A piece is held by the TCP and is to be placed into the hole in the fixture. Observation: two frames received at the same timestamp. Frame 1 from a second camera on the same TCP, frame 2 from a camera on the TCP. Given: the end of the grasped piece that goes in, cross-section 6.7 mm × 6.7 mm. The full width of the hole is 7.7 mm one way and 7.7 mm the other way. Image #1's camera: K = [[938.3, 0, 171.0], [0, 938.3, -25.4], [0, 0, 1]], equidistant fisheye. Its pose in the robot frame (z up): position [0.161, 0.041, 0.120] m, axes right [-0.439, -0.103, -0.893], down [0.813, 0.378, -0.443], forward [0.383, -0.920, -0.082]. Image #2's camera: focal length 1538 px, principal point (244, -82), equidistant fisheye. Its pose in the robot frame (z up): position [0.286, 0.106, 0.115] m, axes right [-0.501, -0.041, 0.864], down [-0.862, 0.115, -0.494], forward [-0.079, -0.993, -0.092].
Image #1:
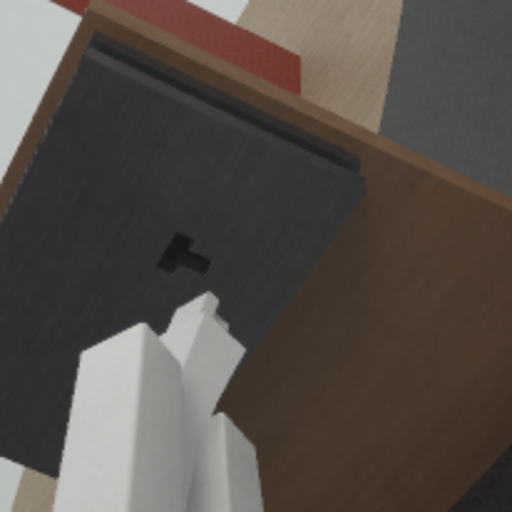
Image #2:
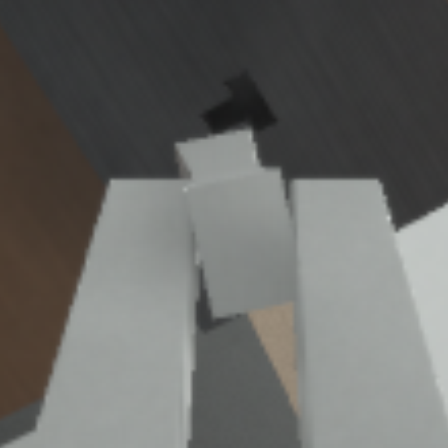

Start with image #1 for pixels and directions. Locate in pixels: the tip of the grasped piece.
(208, 314)

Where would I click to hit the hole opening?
(187, 259)

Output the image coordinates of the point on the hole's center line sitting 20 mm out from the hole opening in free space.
(182, 336)

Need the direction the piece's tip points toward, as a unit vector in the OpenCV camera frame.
[0.28, -0.35, 0.89]

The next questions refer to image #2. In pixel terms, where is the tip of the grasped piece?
(219, 180)

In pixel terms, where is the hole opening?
(234, 111)

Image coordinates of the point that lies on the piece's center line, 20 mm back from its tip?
(231, 208)

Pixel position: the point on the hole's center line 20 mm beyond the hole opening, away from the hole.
(235, 171)

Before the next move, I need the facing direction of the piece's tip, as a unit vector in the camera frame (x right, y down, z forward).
[-0.08, 0.03, 1.00]

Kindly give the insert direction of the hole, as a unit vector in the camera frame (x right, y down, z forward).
[-0.01, -0.21, 0.98]

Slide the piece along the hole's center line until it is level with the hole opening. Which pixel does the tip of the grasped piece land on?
(219, 135)

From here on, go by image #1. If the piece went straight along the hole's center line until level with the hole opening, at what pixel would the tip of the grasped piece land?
(210, 258)

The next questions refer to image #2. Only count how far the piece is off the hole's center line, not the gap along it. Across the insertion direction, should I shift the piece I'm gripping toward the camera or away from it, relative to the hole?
I should shift it toward the camera.

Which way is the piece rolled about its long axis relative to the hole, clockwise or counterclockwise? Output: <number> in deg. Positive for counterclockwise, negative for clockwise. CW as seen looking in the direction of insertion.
-19

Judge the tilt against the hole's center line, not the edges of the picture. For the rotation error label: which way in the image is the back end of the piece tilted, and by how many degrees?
Right, 4°

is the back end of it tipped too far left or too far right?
right

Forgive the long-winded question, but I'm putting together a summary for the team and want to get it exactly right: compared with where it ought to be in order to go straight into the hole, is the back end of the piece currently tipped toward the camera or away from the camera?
Toward

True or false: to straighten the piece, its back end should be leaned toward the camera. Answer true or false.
false

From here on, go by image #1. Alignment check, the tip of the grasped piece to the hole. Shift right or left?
Left
